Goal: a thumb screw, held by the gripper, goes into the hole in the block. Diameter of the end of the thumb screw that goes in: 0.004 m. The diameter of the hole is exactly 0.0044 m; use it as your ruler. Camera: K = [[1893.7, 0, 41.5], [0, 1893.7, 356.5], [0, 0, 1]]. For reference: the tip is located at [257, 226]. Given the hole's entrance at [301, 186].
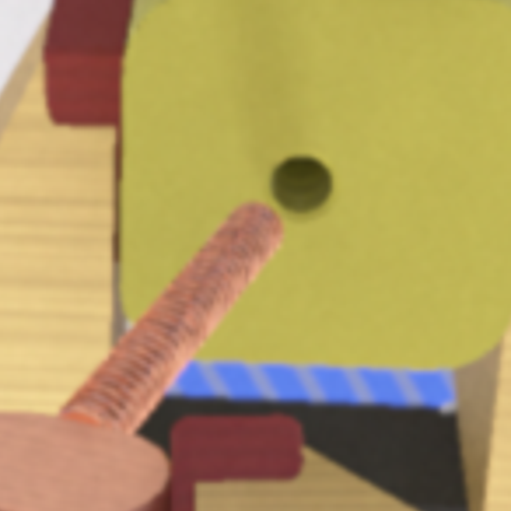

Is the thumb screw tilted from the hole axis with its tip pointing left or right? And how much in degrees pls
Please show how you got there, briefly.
Tip at [257, 226]
30 mm back along its center line: [80, 440]
If it were straight, that would be at [259, 457]
The difference has a component of 179.2 px left
At about 18.59 px/mm, that's 179.2 / 18.59 = 9.6 mm
Its back end leans asin(9.6 / 30) = 19° that way, so its tip points right
Answer: right, 19°

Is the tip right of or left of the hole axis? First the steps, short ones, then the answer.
Tip at [257, 226], hole at [301, 186]
Gap along the axis ≈ 5.2 mm
Pushed straight in, it lands at [257, 196]
Its miss has a component of 44.6 px left
Scale that way ≈ 14.55 px/mm
Offset = 44.6 / 14.55 = 3.1 mm
Answer: left

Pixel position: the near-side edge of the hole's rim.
[300, 157]

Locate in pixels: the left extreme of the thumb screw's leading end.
[230, 224]

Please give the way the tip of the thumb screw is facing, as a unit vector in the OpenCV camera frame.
[0.41, -0.44, 0.80]
